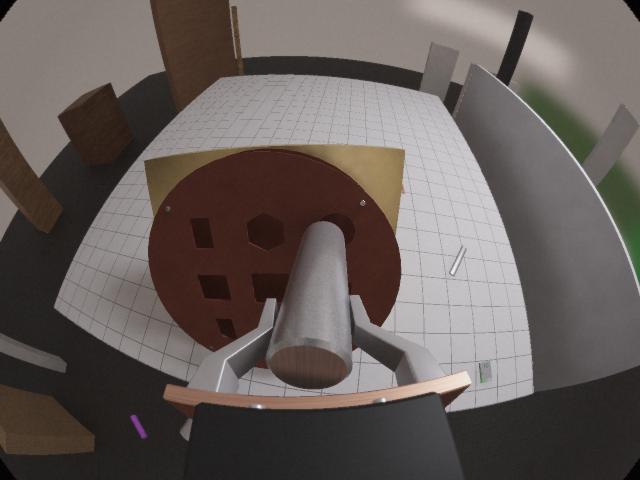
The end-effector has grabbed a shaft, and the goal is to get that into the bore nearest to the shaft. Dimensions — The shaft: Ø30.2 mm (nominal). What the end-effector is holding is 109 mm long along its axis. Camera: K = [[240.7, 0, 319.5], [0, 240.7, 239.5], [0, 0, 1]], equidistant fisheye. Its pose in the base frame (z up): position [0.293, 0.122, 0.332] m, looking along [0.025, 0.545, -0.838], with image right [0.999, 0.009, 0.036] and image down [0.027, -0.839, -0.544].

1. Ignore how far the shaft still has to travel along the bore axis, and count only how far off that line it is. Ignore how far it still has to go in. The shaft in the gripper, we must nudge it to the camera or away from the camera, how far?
Away from the camera, 2.3 mm.

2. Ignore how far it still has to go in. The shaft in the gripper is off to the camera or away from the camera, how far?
To the camera, 2.3 mm.

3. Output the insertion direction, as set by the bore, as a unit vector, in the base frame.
[-0.04, 0.85, -0.52]

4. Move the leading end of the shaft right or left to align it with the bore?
Right

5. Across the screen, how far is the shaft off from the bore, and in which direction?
10.1 mm to the left

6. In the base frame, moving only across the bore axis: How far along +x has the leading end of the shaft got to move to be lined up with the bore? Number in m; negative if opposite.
0.0103

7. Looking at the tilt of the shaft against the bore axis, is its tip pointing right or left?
Right

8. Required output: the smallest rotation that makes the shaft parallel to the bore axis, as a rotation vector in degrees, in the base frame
[2, 3, 5]

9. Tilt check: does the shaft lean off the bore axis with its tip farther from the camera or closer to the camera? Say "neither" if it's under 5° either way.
neither

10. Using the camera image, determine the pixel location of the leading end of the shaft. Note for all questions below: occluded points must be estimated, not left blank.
(323, 240)

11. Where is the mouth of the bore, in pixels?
(335, 231)

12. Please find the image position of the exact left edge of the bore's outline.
(316, 236)

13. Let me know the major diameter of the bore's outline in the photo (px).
39

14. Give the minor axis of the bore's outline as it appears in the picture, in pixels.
36

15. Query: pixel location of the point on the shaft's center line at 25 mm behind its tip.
(321, 256)

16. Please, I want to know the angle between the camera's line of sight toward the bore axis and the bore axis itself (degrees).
24

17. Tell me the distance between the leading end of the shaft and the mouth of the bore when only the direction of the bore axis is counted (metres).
0.0148

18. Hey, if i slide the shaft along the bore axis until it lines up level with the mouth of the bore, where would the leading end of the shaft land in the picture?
(322, 231)
